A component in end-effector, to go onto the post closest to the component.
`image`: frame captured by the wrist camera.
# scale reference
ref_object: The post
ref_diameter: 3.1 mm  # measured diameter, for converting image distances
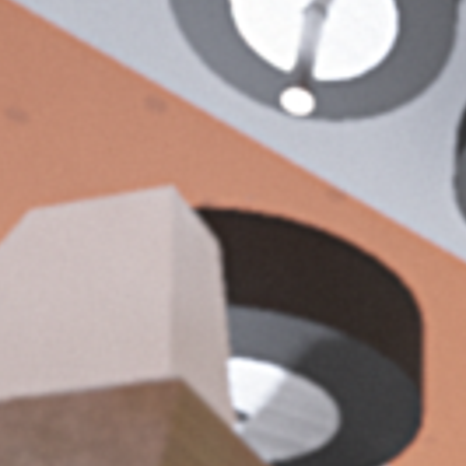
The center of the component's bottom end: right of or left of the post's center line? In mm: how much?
Left, 0.9 mm
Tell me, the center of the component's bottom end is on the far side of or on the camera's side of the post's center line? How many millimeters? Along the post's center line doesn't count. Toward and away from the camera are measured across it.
Far side, 2.5 mm
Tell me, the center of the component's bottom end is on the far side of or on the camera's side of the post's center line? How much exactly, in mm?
Far side, 2.5 mm
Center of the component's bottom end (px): (243, 320)
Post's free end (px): (297, 101)
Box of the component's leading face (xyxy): [43, 199, 425, 407]
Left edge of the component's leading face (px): (44, 291)
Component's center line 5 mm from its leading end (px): (237, 362)
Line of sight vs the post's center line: 43 degrees
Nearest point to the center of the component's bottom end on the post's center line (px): (255, 308)
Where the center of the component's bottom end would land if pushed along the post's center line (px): (286, 114)
